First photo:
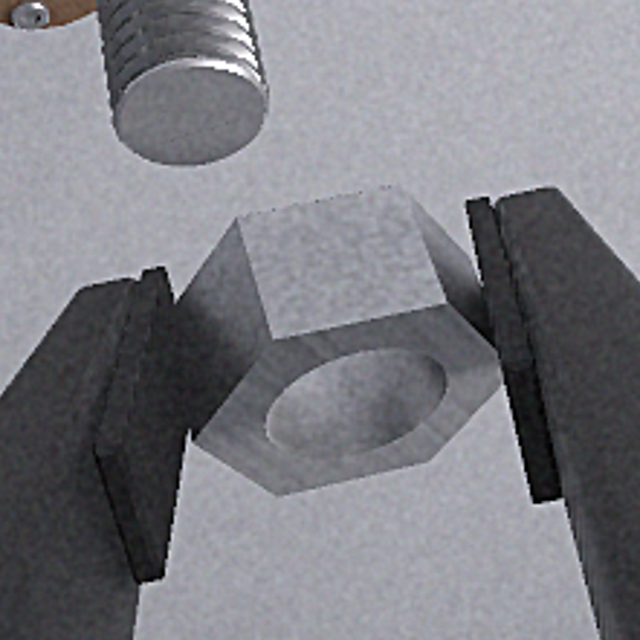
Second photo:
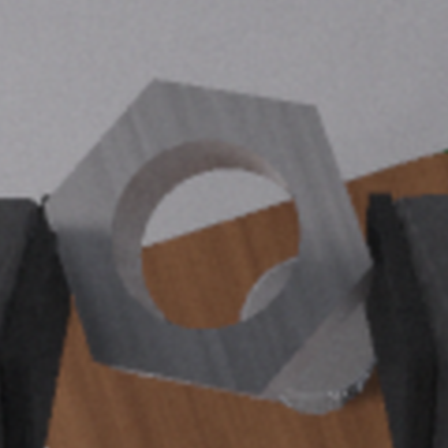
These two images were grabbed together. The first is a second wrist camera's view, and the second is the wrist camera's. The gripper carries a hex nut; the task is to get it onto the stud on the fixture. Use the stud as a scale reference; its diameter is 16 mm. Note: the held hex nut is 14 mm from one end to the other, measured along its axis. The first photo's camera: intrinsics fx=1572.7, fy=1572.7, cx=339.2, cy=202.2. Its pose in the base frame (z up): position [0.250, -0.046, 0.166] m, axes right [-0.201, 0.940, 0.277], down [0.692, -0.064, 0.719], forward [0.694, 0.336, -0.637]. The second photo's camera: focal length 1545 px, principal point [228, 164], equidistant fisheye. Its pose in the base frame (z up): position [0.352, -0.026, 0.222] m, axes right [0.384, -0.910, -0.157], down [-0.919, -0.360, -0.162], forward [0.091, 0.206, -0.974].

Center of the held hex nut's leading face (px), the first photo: [317, 285]
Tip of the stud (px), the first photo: [193, 118]
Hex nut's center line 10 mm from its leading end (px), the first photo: [346, 372]
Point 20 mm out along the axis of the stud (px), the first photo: [222, 280]
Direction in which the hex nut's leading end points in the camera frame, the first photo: [-0.26, -0.74, 0.61]
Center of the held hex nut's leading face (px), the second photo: [226, 254]
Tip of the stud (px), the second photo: [312, 325]
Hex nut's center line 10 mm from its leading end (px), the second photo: [210, 239]
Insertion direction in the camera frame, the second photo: [0.06, 0.19, 0.98]
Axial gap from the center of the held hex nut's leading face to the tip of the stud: 19.8 mm
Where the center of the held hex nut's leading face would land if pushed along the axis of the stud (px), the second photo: [237, 279]
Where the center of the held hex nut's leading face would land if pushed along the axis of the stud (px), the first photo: [282, 129]
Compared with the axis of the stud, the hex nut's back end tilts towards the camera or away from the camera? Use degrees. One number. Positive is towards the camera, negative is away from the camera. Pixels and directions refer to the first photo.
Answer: 0
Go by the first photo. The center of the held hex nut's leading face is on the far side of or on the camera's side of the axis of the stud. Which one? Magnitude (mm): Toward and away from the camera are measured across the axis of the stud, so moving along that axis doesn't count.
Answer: 4.3 mm to the far side
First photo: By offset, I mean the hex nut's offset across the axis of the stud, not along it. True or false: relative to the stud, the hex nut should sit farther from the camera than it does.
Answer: False
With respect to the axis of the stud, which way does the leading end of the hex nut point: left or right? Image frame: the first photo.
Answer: Left
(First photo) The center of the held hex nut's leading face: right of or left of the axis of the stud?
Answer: Right
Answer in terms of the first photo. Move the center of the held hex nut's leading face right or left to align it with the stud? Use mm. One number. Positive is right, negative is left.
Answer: -8.5
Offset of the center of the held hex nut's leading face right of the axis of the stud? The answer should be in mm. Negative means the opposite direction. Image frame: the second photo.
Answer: -8.0
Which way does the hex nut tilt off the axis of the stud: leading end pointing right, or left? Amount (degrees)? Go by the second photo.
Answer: 4° right
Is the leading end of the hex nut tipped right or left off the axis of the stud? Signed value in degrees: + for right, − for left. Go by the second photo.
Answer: 4
